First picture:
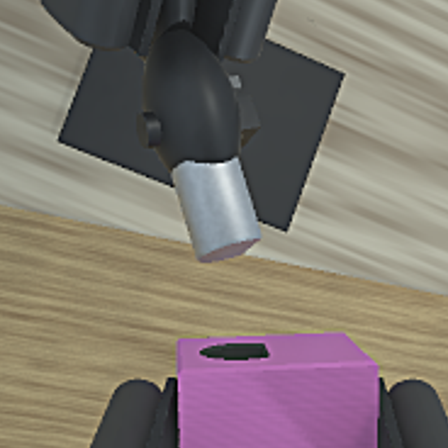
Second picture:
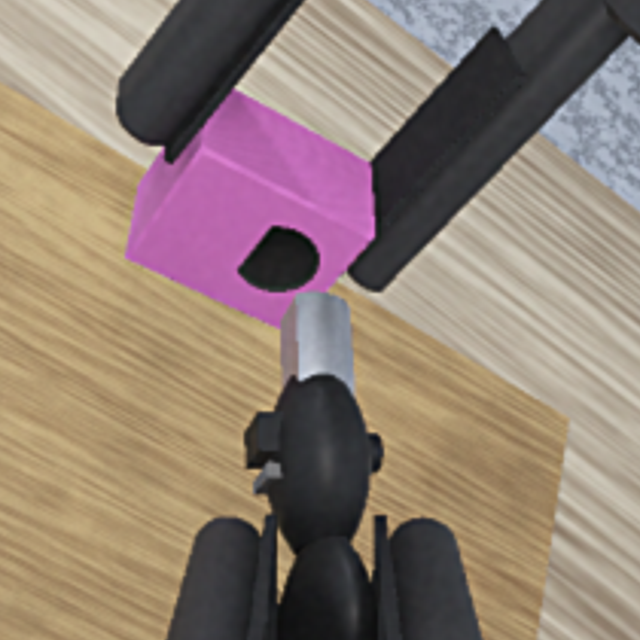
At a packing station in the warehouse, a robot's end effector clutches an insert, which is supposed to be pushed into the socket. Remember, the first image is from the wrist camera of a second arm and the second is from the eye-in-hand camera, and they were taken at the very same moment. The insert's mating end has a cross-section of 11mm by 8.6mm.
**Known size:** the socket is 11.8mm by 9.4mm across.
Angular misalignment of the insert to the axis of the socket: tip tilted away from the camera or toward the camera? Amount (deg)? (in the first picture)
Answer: Toward, 17 degrees
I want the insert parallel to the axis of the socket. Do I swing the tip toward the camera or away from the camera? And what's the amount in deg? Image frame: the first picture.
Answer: Away, 17 degrees
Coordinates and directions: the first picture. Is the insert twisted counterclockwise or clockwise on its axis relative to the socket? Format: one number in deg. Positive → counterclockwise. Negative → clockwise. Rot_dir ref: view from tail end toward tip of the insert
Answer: 18
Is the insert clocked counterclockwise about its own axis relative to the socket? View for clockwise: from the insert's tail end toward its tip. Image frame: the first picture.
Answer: Yes
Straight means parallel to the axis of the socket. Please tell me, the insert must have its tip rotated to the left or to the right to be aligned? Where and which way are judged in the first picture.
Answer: To the left.
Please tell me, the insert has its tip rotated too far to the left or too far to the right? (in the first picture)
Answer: Too far to the right.
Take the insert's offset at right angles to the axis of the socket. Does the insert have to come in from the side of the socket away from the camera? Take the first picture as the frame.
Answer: No
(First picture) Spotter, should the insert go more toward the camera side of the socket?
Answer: No
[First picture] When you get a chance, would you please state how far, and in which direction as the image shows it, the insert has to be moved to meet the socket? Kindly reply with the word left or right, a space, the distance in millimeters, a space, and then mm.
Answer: right 0.9 mm
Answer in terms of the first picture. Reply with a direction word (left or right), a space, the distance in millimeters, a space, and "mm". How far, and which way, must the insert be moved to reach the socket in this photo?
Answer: right 0.9 mm
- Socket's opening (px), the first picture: [241, 351]
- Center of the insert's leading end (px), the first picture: [233, 250]
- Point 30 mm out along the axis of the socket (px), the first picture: [236, 158]
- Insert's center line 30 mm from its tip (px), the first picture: [176, 64]
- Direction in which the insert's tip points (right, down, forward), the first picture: [0.29, 0.94, -0.15]
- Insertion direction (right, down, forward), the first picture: [0.02, 0.99, 0.13]
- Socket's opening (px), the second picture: [276, 260]
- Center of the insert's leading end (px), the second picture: [309, 308]
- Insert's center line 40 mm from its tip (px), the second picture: [323, 604]
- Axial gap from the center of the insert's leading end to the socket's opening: 16.5 mm
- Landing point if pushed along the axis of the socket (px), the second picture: [309, 233]
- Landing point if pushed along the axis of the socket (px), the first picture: [235, 361]
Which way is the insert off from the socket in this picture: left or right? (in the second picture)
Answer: right
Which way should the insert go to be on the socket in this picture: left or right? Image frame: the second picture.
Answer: left
